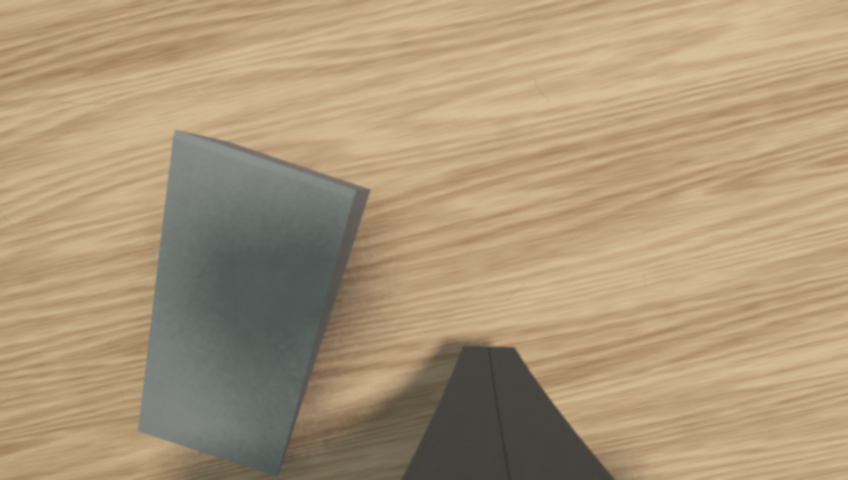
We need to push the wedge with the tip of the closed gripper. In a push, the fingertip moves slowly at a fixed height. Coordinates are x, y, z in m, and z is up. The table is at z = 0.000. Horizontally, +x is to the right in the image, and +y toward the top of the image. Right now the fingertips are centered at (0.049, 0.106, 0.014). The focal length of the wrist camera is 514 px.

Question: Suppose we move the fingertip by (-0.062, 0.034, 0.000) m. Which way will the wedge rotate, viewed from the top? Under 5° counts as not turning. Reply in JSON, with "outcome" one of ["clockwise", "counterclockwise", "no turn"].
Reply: {"outcome": "counterclockwise"}
